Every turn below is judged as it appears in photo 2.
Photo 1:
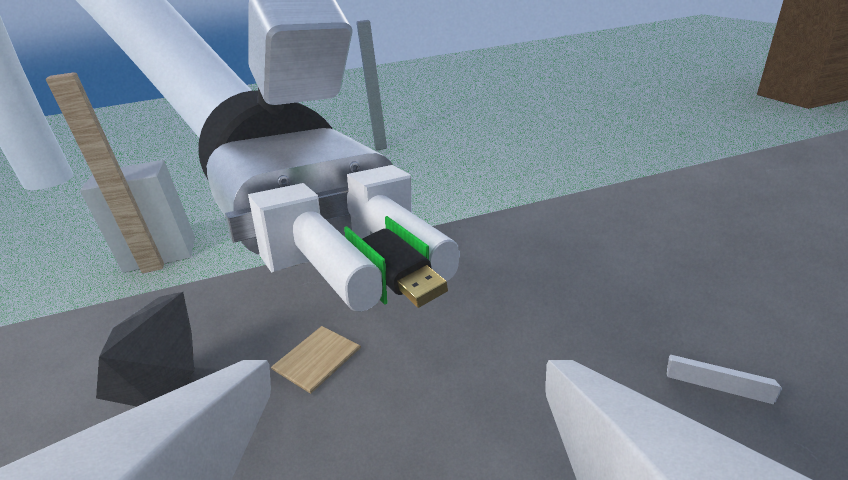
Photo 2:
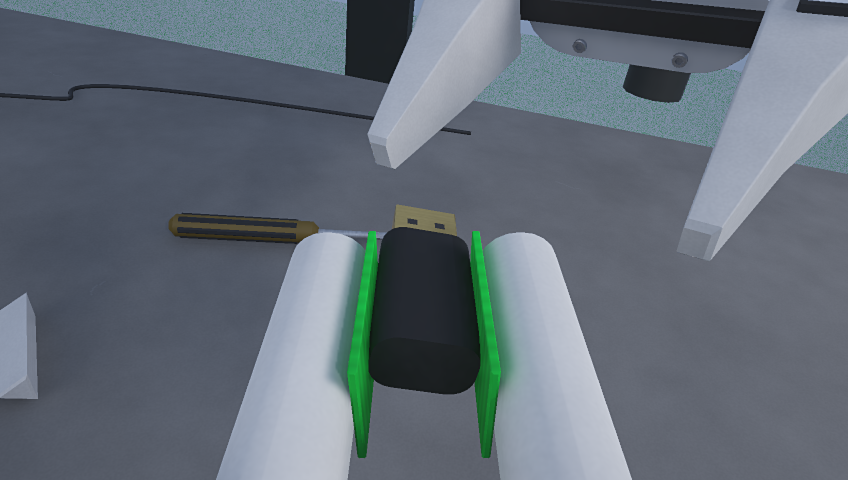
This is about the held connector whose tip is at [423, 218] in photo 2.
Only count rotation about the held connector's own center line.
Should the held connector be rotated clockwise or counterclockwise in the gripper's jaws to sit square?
Counterclockwise
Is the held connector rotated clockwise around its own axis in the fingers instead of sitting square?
Yes
